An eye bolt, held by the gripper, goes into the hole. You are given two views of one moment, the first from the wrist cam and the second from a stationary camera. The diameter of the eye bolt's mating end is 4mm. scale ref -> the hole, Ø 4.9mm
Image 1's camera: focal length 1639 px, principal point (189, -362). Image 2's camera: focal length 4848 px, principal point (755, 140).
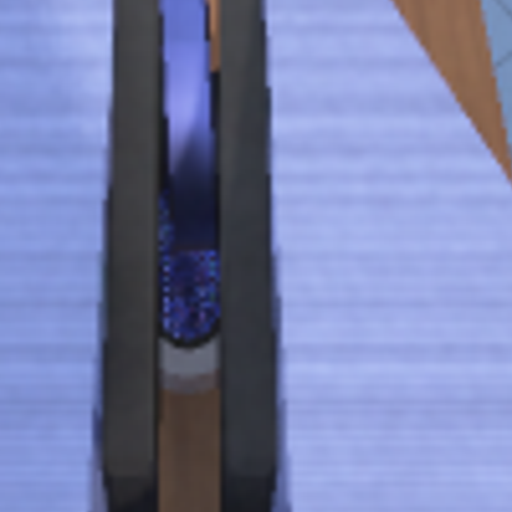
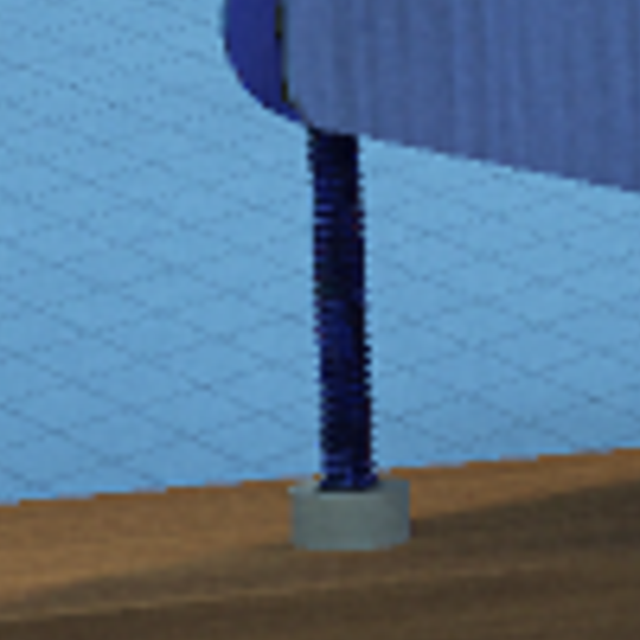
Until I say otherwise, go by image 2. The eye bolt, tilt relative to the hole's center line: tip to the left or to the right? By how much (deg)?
Left, 0.1°
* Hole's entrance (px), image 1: (188, 312)
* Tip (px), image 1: (188, 310)
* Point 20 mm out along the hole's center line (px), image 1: (188, 195)
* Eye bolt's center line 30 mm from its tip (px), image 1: (188, 119)
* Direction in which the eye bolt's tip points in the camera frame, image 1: [0.00, 0.66, 0.76]
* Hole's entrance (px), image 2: (349, 486)
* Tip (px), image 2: (348, 484)
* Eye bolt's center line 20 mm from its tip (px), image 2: (336, 192)
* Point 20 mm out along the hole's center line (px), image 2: (337, 194)
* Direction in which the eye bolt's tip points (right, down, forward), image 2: [0.03, 0.99, 0.11]
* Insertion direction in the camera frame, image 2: [0.03, 0.99, 0.11]
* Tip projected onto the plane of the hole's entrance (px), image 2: (348, 486)
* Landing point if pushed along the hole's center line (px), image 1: (188, 311)
